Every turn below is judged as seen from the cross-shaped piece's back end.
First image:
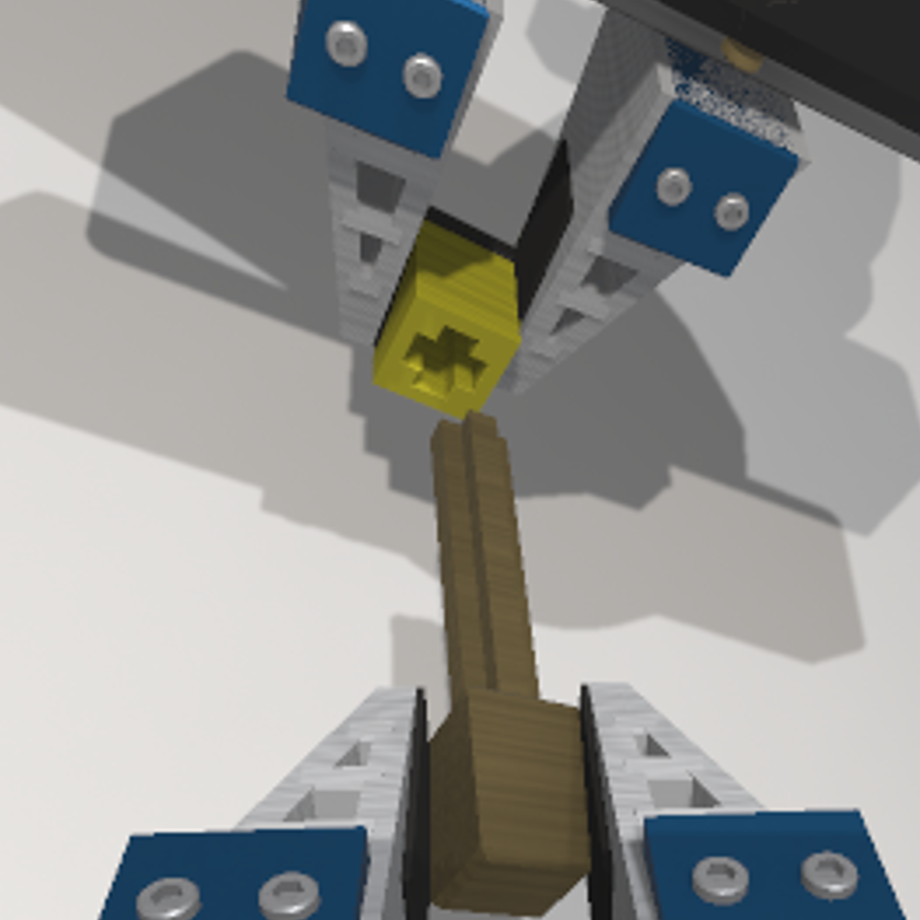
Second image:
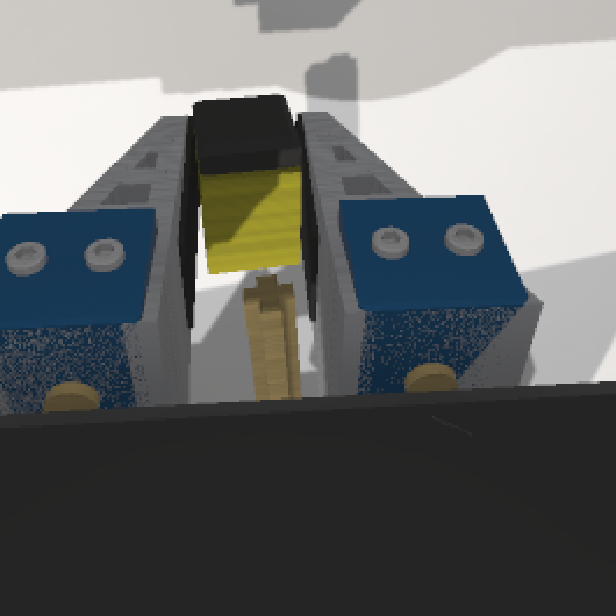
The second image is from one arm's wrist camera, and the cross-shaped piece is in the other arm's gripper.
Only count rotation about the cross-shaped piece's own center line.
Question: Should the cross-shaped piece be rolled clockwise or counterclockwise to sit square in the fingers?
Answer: Counterclockwise
